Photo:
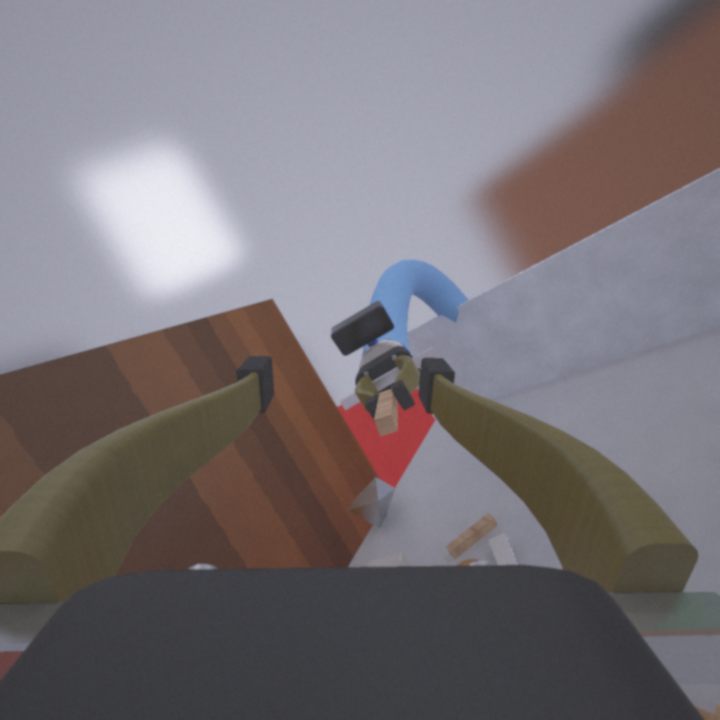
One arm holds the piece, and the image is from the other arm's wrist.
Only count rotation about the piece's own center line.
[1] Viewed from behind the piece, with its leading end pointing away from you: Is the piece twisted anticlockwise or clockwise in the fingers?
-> Anticlockwise
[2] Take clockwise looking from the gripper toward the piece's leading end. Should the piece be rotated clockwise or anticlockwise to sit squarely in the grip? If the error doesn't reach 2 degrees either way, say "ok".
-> Clockwise
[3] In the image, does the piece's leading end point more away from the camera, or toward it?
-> Toward
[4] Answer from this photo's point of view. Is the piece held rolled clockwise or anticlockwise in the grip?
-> Clockwise
